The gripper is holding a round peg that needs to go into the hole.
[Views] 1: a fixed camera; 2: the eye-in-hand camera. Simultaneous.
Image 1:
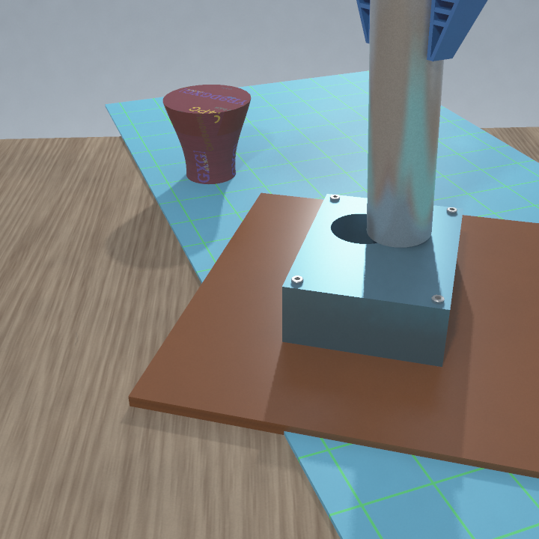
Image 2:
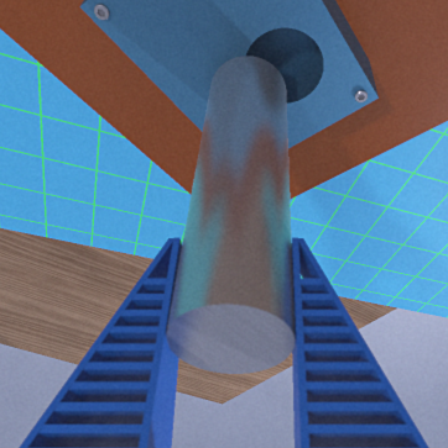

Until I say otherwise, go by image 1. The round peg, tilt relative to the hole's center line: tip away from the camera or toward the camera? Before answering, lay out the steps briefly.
If it were straight, the round peg would be seen about 62° from end-on
It's seen about 59° from end-on
Its tail end leans 62 - 59 = 3° toward the camera, so its tip points away from the camera
So: Away

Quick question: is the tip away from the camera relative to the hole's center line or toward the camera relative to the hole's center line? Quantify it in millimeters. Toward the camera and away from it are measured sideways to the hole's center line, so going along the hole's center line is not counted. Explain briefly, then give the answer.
Image 1: tip at (399, 230), hole at (362, 228)
Image 2: tip at (248, 93), hole at (283, 68)
Let g be the gap along the axis, d the offset away from image 1's camera, and s the offset to the right in image 1
s ≈ 17.7 mm
In image 1 it looks 0.0 mm out along the axis: 0.88 g + 0.47 d - 0.01 s = 0.0
In image 2 it looks -15.0 mm across the axis (right is positive): 0.62 d - 0.79 s = -15.0
Solving: g = 1.1 mm, d = -1.6 mm
So: Toward, 1.6 mm

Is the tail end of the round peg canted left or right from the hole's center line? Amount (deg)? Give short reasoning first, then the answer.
Tip at (399, 230)
50 mm back along its center line: (403, 135)
If it were straight, that would be at (407, 133)
The difference has a component of 4.3 px left
At about 2.23 px/mm, that's 4.3 / 2.23 = 1.9 mm
Its tail end leans asin(1.9 / 50) = 2° that way, so its tip points right
So: Left, 2 degrees
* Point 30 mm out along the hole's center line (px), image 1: (366, 172)
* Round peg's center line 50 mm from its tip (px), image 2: (243, 167)
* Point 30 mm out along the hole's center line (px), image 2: (285, 112)
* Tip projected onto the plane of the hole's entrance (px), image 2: (248, 92)
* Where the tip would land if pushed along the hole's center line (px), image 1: (398, 232)
